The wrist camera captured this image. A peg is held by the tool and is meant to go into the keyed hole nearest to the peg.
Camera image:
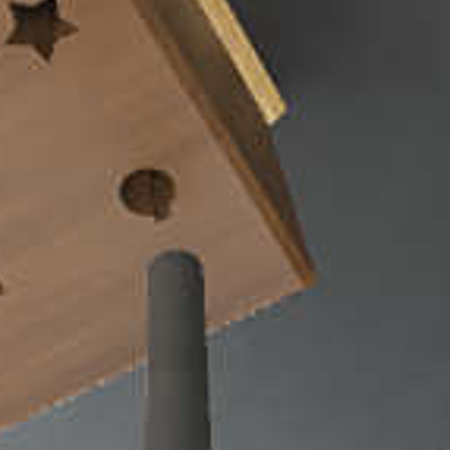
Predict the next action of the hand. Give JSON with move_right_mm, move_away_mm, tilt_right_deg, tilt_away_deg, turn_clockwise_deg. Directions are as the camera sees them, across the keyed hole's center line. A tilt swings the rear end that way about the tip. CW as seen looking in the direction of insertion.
{"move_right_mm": -2.8, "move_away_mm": -5.8, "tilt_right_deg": 4, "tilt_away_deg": -3, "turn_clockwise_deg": -27}

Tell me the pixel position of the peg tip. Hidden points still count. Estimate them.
(175, 271)

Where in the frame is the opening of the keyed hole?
(147, 192)

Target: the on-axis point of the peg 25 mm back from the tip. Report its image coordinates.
(176, 423)

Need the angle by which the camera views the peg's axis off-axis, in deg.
39°

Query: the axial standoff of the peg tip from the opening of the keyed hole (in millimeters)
10.3 mm

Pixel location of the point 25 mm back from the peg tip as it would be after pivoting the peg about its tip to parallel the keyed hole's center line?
(190, 413)

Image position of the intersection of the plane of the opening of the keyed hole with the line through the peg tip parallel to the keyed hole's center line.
(171, 226)

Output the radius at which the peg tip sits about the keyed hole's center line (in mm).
6.5 mm
